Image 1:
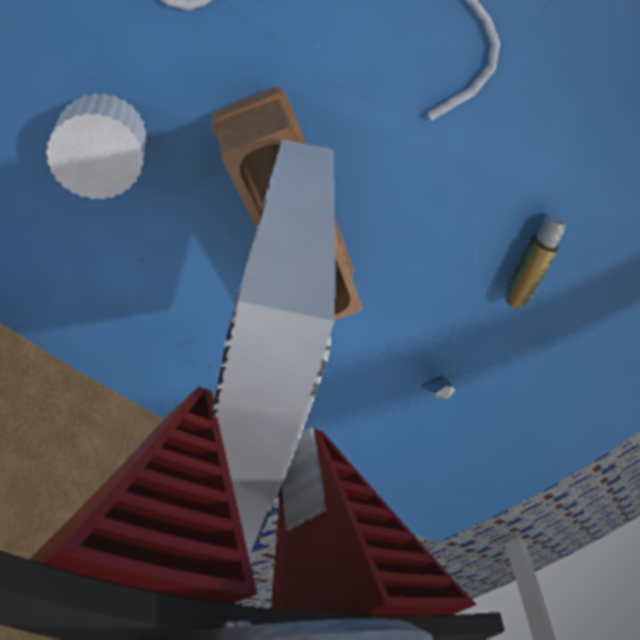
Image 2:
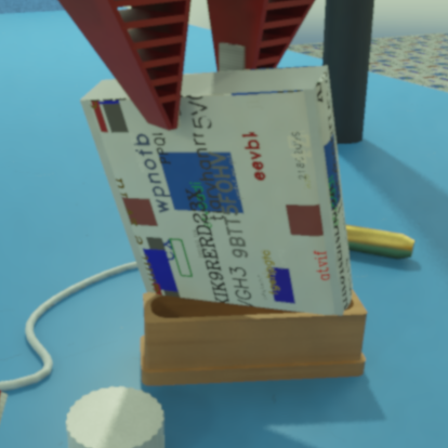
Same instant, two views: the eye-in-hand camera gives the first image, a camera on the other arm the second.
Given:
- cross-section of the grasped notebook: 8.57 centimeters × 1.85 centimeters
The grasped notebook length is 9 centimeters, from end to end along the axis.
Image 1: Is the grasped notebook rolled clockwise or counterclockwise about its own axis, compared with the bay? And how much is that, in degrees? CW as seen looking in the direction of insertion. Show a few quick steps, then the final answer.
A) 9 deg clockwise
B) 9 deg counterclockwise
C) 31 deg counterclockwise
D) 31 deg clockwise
Across its leading end, its midline runs from [257, 254] to [309, 265]
Matched to the bay, that would run from [258, 266] to [308, 252]
So it's rolled about 31° clockwise
Answer: D

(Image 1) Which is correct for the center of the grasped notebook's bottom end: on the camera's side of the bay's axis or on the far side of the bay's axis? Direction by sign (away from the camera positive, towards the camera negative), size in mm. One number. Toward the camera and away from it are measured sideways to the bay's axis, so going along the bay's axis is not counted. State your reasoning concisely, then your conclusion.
Image 1: leading end at [283, 259], bay at [301, 242]
Image 2: leading end at [245, 289], bay at [251, 302]
Let g be the gap along the axis, d the offset away from image 1's camera, and s the offset to the right in image 1
s ≈ -7.8 mm
In image 1 it looks 3.9 mm out along the axis: 0.64 g + 0.77 d + 0.02 s = 3.9
In image 2 it looks 5.2 mm out along the axis: 0.86 g + 0.03 d + 0.5 s = 5.2
Solving: g = 10.7 mm, d = -3.6 mm
Answer: -3.6

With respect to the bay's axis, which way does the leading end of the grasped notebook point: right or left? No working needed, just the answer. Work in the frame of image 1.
Right

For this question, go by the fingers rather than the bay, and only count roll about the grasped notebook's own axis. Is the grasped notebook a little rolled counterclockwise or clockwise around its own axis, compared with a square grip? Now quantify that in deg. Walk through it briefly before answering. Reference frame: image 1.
Across its leading end, its midline runs from [257, 254] to [309, 265]
Square in the fingers, that would run from [262, 244] to [303, 274]
So it's rolled about 27° counterclockwise
Answer: 27 deg counterclockwise

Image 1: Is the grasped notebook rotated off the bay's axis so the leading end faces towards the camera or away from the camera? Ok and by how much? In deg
13 deg away

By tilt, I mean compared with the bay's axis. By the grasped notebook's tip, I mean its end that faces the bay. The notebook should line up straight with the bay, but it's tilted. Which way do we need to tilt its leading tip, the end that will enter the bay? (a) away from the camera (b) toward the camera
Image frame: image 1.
b

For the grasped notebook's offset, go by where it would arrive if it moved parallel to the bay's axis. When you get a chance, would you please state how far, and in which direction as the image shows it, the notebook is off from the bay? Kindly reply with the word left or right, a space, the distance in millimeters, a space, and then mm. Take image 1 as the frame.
left 7.8 mm

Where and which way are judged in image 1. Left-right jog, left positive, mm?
-7.8 mm

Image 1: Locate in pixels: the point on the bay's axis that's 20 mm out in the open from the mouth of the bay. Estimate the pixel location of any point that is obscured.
[311, 279]

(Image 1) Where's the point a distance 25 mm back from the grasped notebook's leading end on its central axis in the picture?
[276, 299]

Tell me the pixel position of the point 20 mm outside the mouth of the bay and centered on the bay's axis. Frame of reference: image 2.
[254, 261]

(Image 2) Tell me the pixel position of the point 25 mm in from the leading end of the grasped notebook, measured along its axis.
[233, 240]

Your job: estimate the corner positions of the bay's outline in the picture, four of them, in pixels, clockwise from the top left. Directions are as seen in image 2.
[150, 295], [344, 287], [358, 310], [151, 319]

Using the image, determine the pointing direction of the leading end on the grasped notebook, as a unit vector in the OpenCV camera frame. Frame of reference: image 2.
[0.25, 0.79, 0.56]

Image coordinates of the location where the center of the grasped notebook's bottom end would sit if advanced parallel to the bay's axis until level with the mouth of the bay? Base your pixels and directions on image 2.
[244, 312]

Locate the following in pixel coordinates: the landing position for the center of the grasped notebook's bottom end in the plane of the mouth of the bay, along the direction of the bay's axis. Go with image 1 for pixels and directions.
[279, 240]
